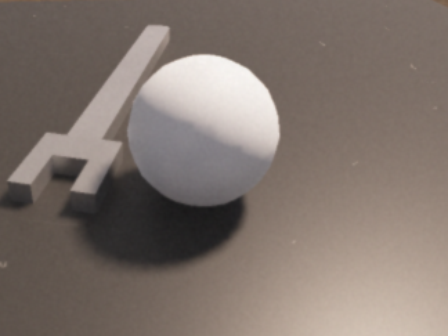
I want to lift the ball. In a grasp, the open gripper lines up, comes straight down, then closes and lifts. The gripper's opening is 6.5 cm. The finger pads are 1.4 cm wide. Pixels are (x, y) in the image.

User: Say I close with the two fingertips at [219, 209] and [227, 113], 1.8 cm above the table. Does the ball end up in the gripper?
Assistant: Yes.
